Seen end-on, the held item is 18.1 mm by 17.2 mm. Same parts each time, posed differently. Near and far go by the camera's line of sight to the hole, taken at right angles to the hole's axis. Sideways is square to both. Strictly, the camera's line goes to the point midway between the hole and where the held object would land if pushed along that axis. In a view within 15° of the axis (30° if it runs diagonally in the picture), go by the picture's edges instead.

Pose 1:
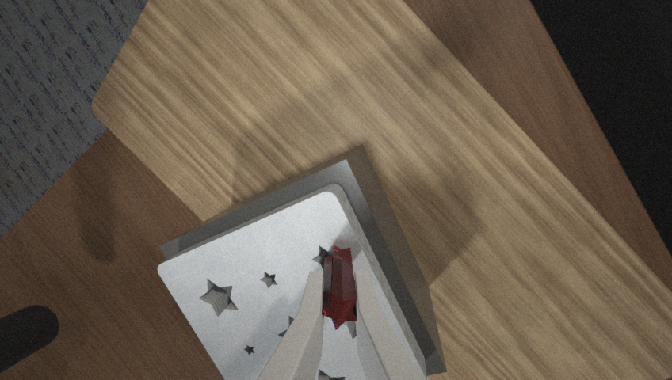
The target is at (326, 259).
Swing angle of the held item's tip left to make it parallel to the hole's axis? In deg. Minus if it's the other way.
-8

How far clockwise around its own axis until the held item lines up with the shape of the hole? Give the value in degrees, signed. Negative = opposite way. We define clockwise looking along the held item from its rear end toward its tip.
-2

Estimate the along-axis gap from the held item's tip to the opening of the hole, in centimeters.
0.2 cm

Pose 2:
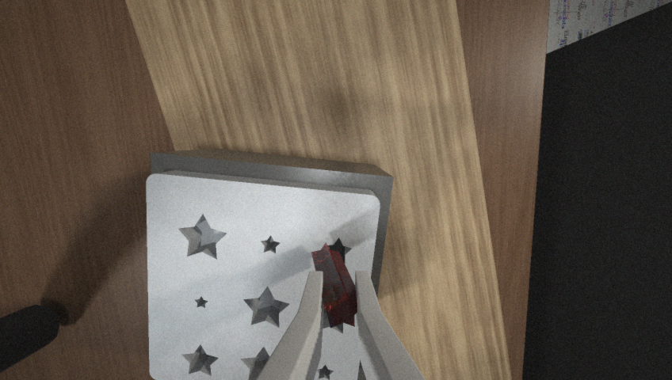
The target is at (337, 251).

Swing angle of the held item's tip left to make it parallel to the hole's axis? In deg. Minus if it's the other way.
-11

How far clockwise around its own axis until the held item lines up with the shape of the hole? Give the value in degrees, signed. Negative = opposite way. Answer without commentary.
2

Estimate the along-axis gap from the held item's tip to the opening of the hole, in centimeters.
1.3 cm

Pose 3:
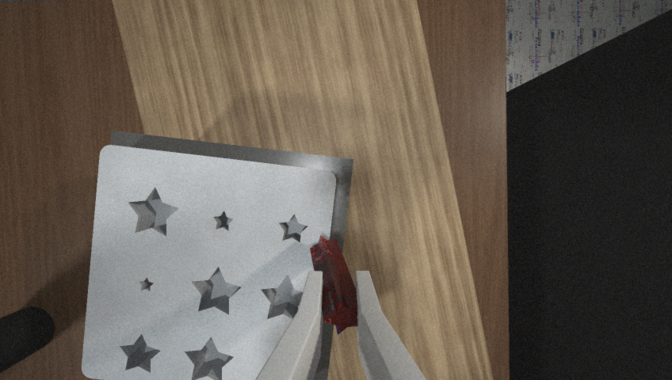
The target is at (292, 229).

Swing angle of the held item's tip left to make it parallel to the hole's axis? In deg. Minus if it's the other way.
-10

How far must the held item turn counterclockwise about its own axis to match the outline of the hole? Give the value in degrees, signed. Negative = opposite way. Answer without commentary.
-24

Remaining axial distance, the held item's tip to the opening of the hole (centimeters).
Unclear when looking along the axis: roughly 0.3 to 2.3 cm. A side view would help.
